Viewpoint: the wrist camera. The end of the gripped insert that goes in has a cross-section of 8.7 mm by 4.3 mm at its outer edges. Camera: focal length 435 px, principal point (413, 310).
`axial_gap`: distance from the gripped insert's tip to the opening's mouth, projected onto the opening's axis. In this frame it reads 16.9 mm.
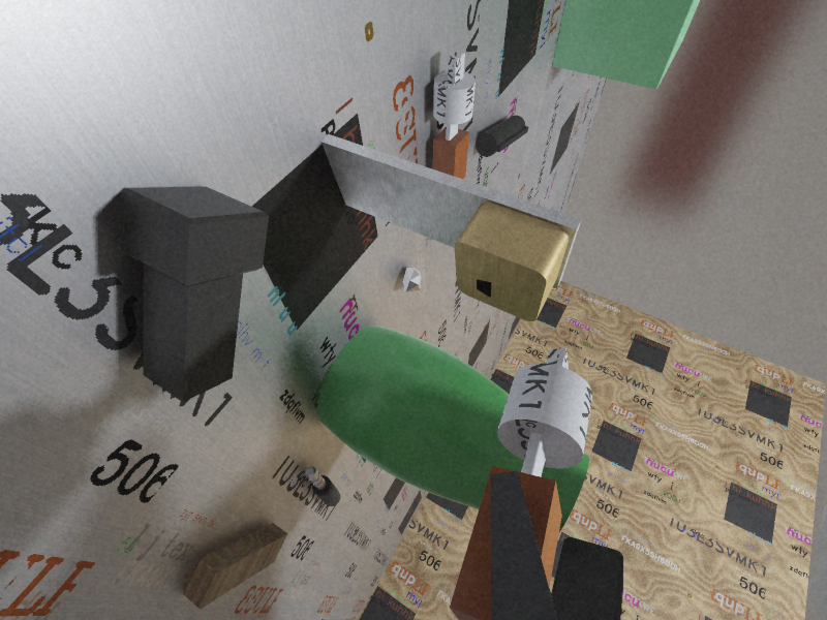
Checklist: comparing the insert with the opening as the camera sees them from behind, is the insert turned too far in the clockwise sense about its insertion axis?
No
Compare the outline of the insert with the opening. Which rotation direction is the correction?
Clockwise
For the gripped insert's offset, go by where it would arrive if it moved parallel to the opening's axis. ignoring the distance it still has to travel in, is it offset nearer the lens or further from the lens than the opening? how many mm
nearer the lens, 15.7 mm
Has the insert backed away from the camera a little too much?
No
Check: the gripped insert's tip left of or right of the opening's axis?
right
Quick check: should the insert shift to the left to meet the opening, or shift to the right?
It should shift to the left.
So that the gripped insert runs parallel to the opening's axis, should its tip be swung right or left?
right
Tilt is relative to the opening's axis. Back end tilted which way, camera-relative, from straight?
Toward the camera.
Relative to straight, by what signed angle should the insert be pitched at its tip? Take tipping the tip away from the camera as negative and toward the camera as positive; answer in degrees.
+18°
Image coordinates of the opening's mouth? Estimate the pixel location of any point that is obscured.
(483, 287)
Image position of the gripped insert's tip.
(559, 357)
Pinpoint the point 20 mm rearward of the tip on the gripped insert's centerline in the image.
(544, 421)
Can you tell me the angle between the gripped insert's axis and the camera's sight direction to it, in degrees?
50
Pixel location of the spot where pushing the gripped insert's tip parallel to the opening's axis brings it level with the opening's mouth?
(582, 306)
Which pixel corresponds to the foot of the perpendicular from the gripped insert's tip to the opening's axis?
(459, 329)
